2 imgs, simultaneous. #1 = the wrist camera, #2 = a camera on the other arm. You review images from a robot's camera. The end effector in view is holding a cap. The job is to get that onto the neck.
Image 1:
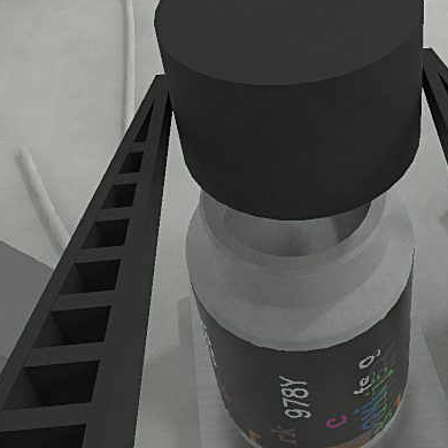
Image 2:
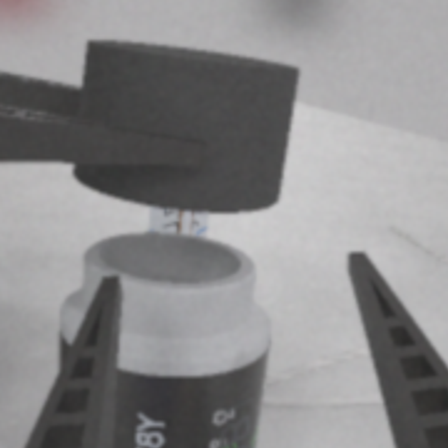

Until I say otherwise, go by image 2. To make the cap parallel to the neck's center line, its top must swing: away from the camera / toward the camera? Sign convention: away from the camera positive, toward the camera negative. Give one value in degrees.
-1

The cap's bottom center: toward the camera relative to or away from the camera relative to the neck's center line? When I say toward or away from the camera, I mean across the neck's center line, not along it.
toward

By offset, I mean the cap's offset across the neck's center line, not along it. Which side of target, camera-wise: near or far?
Near.

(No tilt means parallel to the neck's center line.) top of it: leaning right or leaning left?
right

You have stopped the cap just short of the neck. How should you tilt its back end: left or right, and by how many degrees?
Left, 3°
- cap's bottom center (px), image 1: [300, 126]
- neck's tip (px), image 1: [293, 188]
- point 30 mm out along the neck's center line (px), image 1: [283, 85]
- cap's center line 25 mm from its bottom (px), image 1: [290, 25]
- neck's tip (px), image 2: [170, 257]
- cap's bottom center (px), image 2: [176, 183]
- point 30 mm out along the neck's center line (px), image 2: [180, 134]
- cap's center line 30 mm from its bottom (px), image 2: [193, 55]
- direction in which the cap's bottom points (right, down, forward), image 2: [-0.14, 0.96, 0.23]
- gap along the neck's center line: 18.9 mm
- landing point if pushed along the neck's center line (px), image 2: [169, 260]
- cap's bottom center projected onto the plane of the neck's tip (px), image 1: [305, 188]
